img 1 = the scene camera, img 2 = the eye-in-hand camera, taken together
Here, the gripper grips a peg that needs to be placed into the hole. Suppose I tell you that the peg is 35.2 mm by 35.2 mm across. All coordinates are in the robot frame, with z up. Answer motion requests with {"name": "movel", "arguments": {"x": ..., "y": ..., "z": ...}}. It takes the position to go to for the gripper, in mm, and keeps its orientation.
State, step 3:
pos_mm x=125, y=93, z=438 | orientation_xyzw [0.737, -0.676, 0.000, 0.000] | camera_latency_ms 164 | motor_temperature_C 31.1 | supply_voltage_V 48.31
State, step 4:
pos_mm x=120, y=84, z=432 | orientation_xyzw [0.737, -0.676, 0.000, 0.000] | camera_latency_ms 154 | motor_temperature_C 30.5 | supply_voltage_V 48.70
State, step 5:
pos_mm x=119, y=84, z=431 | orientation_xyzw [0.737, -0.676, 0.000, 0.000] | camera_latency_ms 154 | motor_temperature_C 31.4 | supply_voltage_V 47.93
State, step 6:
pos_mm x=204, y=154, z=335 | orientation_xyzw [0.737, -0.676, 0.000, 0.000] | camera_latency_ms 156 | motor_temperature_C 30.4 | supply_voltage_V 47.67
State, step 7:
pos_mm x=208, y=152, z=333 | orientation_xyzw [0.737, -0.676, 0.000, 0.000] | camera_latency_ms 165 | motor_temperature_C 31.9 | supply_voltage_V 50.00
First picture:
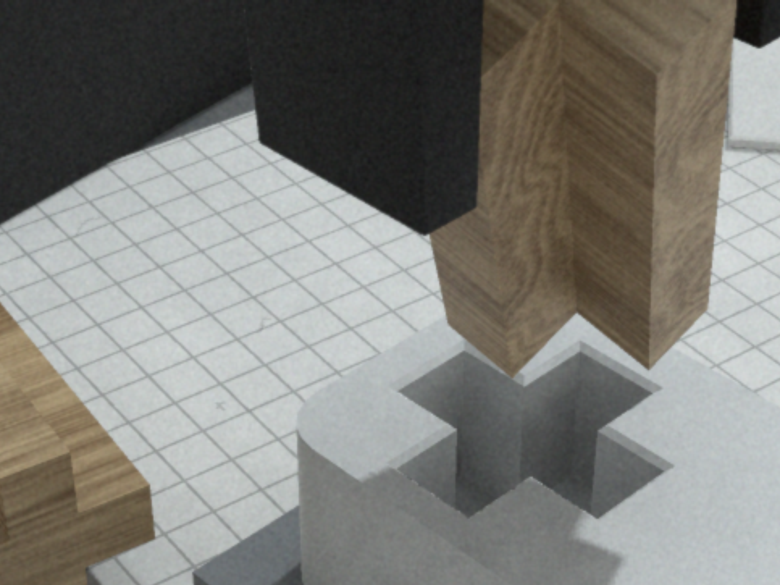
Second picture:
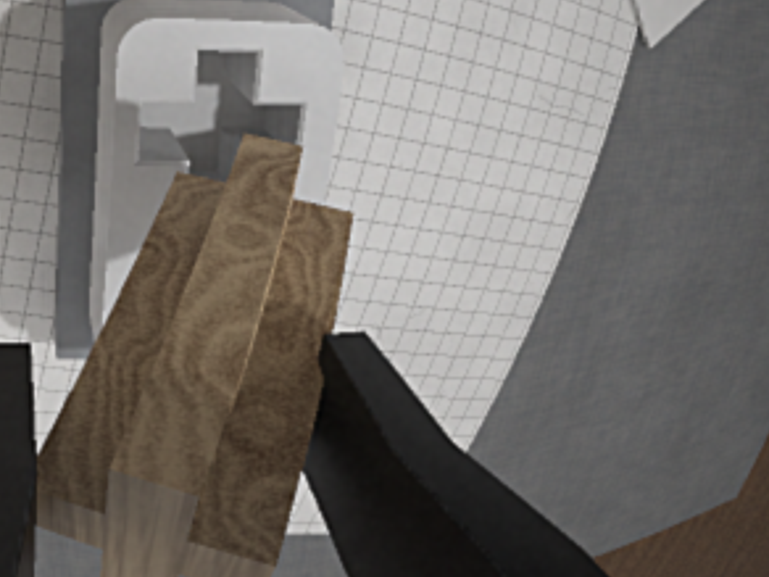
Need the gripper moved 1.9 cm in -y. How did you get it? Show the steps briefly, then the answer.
Now at x=208, y=152, z=333
Move by x=0, y=-19, z=0
x: 208 + 0 = 208
y: 152 - 19 = 133
z: 333 + 0 = 333
=> {"name": "movel", "arguments": {"x": 208, "y": 133, "z": 333}}

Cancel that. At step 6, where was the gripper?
x=204, y=154, z=335
